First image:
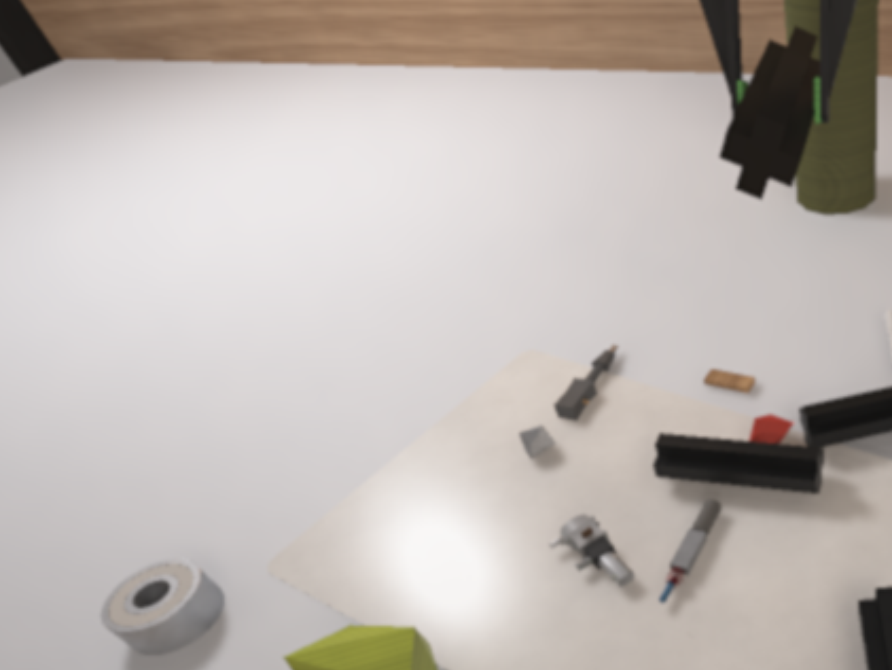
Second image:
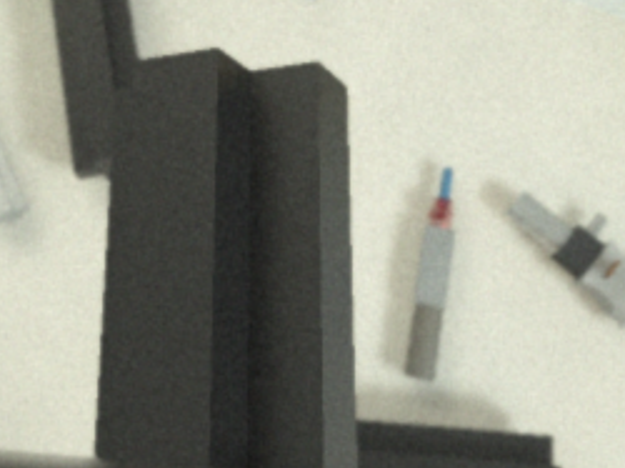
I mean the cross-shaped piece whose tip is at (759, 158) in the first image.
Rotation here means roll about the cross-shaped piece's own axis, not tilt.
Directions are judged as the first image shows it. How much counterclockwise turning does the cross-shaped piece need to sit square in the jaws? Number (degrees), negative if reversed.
23
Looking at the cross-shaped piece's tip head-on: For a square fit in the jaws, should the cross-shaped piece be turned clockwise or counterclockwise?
counterclockwise
